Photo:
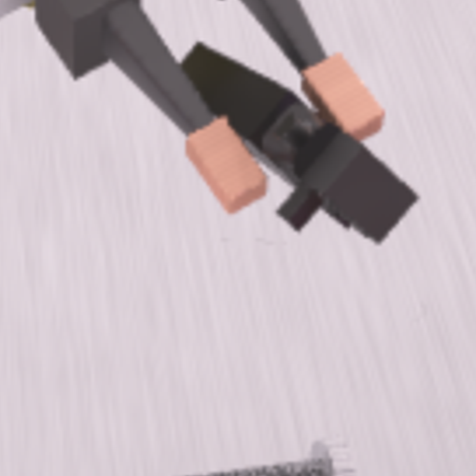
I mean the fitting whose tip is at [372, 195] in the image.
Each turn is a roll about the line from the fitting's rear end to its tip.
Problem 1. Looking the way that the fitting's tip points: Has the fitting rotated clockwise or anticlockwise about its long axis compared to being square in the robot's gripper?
Clockwise
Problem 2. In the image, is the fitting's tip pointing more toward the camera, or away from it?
Toward
